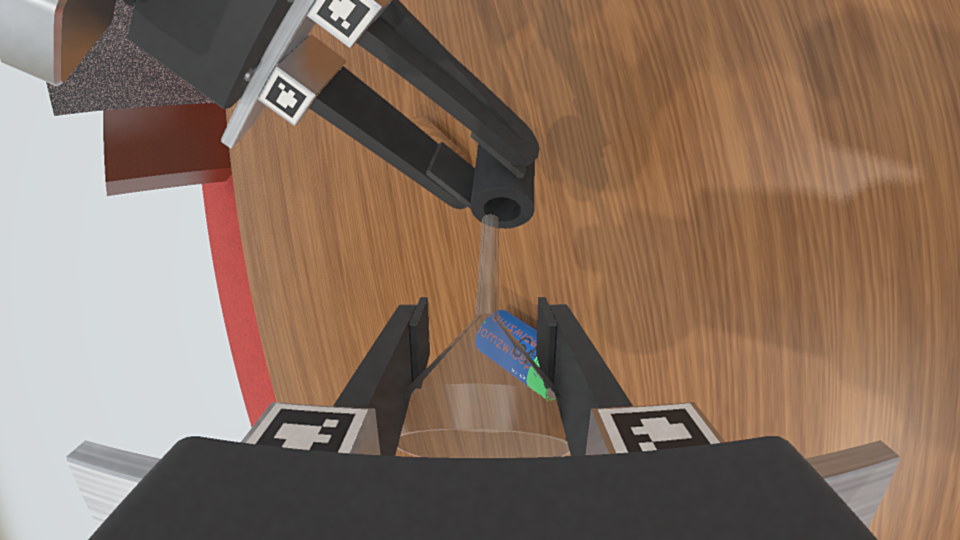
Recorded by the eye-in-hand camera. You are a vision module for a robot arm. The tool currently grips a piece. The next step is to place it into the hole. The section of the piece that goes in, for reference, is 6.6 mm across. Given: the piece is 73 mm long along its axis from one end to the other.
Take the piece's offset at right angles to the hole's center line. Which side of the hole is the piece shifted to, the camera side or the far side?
The camera side, 4 mm.
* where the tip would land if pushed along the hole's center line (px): (491,202)
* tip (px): (490,219)
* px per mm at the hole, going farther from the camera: 1.9
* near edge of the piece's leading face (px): (490,214)
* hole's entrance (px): (502,209)
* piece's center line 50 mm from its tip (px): (485,366)

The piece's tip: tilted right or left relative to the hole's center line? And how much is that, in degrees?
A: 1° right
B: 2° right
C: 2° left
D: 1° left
C
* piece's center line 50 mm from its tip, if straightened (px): (478,366)
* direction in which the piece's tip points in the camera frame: [0.04, -0.84, 0.54]
